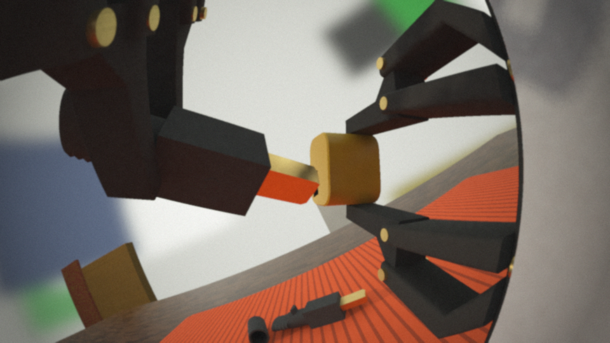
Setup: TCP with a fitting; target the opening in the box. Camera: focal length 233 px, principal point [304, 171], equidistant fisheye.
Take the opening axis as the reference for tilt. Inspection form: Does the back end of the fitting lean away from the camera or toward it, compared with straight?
The back end leans 14° toward the camera.
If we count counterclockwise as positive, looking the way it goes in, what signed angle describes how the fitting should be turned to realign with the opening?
43°
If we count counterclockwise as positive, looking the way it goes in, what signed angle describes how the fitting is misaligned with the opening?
-43°
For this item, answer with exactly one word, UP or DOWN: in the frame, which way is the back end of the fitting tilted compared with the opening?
UP
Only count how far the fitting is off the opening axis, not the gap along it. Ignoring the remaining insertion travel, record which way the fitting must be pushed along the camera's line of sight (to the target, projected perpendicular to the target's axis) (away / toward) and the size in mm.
Away, 31.6 mm
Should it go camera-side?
No.
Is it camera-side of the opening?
Yes.
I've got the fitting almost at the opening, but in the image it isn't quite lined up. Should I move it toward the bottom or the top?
top
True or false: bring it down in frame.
False
